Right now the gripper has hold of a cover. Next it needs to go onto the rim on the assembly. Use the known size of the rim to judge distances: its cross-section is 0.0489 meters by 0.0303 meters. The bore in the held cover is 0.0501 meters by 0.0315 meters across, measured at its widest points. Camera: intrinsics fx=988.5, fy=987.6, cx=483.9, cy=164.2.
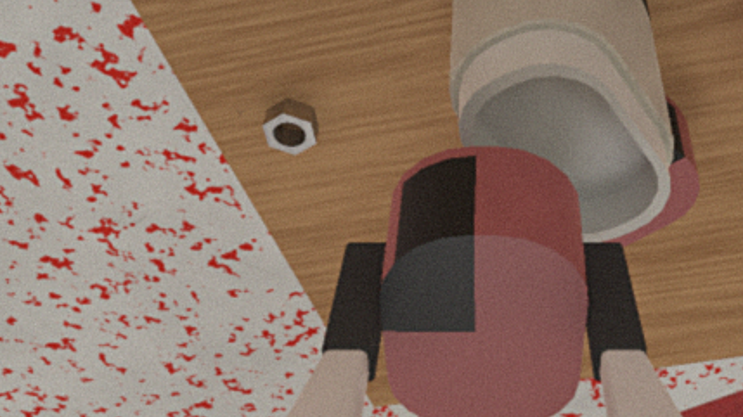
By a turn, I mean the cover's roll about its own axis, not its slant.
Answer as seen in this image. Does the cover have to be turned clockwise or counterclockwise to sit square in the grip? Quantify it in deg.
0°
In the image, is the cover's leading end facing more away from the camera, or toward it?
away
